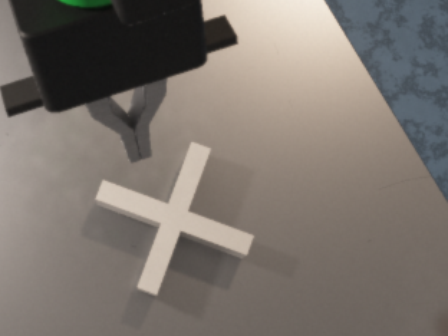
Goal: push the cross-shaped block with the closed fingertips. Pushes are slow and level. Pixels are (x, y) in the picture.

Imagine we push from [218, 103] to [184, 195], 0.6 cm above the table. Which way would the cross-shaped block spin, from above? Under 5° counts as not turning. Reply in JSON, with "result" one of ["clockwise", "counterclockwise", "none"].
{"result": "none"}
